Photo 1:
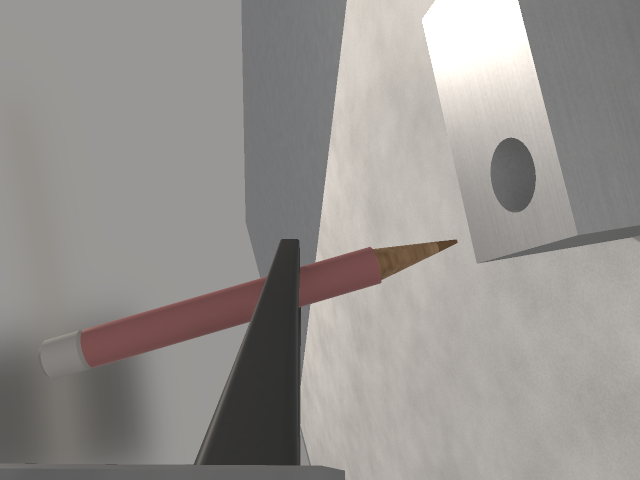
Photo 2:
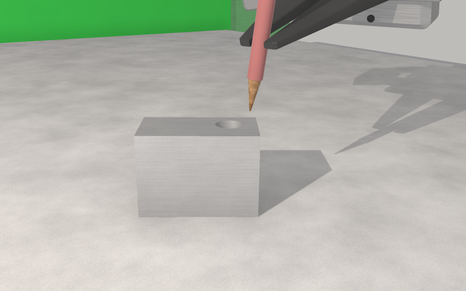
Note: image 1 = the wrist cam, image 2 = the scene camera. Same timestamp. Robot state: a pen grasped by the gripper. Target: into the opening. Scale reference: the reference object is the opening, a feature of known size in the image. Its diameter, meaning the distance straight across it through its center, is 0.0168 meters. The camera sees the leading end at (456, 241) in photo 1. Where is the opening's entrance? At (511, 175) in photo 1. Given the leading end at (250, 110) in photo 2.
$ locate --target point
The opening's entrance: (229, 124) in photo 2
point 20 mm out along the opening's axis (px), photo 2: (229, 91)
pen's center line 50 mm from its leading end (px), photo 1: (250, 301)

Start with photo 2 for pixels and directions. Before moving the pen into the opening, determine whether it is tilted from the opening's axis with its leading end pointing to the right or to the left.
left
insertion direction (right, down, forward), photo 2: [-0.01, 0.95, 0.32]
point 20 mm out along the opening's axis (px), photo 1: (430, 185)

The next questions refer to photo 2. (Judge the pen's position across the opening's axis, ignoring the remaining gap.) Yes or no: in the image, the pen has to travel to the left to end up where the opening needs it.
Yes
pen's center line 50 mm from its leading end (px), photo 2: (263, 24)

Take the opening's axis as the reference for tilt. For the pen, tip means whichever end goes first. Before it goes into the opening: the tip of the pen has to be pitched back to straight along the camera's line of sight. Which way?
Toward the lens

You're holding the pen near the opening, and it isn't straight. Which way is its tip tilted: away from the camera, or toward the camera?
away
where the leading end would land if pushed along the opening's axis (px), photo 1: (498, 234)
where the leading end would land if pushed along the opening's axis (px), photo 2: (249, 129)
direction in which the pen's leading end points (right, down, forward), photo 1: [0.96, -0.27, 0.08]

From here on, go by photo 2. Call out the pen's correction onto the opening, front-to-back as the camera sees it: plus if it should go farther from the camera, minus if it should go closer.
+10 mm

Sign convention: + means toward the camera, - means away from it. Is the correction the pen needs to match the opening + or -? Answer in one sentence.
The correction is -.
